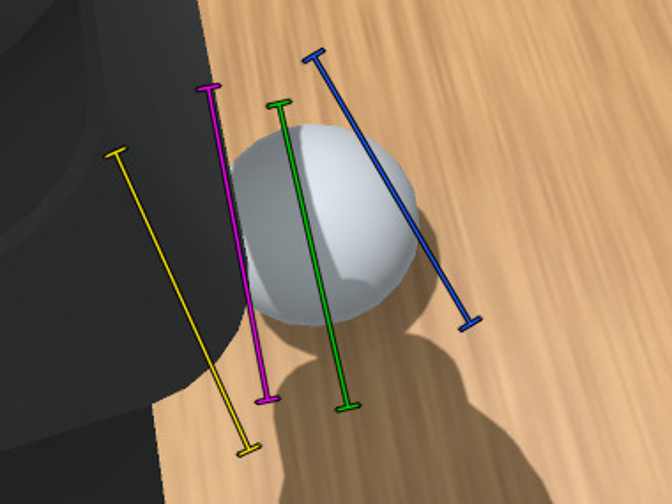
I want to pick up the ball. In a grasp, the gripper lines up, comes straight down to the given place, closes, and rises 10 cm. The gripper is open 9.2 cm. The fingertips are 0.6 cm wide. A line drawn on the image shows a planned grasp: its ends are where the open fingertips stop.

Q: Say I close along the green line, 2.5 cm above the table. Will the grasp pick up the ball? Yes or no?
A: Yes
